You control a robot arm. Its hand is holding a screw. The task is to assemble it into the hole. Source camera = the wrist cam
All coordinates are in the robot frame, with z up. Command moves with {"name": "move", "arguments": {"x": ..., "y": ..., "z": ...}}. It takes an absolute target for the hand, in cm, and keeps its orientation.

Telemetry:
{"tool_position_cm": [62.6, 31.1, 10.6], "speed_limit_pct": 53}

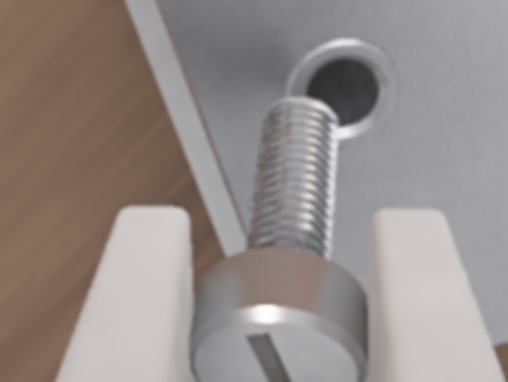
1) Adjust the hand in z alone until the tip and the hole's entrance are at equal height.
{"name": "move", "arguments": {"x": 62.6, "y": 31.1, "z": 9.8}}
